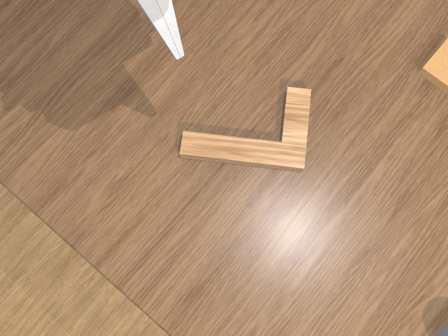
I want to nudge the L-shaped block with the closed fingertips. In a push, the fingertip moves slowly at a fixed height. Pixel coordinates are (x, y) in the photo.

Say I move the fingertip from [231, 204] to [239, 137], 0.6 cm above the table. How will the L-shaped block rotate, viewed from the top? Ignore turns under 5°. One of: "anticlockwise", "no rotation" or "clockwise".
clockwise
